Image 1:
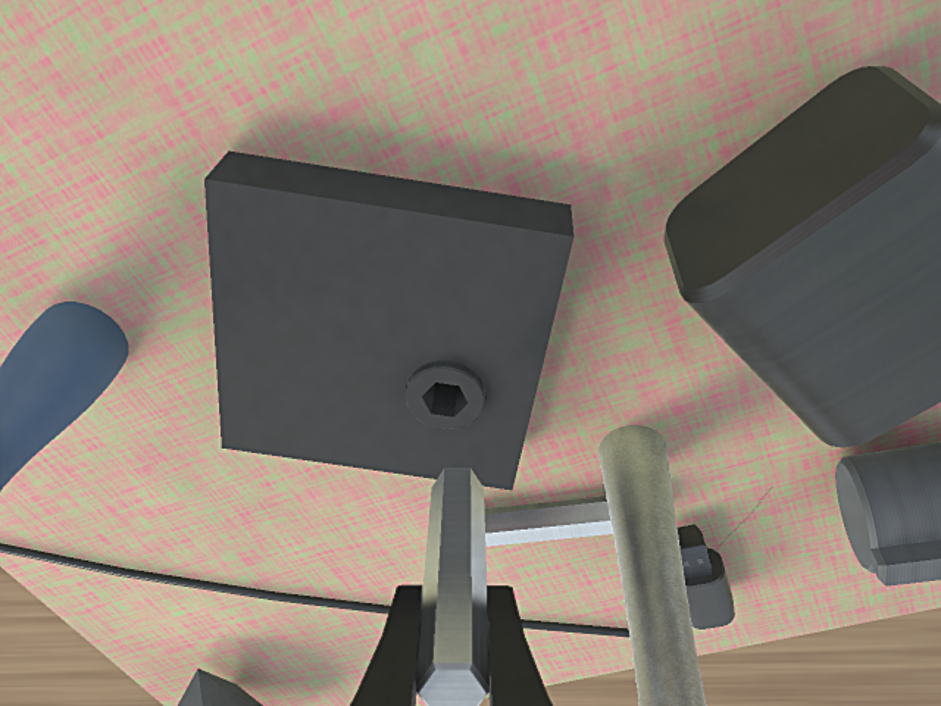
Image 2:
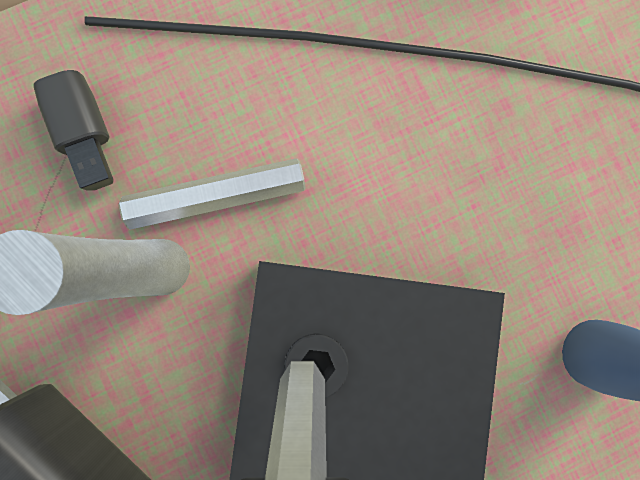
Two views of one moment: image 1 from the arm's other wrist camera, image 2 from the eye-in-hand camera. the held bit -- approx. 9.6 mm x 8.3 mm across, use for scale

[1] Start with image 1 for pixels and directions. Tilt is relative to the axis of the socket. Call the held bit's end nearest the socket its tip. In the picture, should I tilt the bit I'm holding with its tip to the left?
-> No
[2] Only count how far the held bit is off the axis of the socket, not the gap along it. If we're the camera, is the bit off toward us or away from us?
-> away from us
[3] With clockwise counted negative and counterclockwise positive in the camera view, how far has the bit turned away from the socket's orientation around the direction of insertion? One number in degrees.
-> +8°
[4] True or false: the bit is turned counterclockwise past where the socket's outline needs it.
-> True
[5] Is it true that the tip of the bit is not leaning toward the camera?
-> Yes
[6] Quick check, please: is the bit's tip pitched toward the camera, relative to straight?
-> No
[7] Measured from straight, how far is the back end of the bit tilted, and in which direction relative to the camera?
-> 16°, toward the camera
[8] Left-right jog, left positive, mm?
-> 4.5 mm
